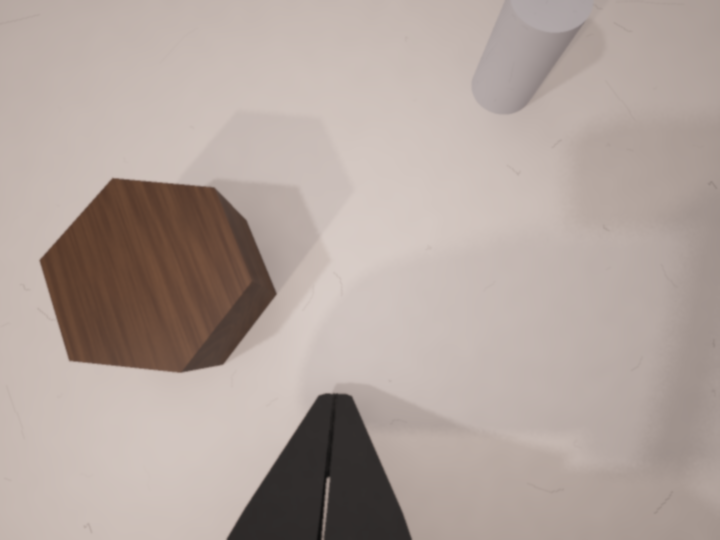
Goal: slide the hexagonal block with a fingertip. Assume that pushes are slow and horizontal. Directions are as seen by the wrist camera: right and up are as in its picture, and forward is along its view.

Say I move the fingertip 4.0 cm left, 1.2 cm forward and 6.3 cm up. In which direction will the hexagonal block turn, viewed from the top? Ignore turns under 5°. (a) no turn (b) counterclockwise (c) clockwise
b

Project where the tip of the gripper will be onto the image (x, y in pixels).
(237, 229)
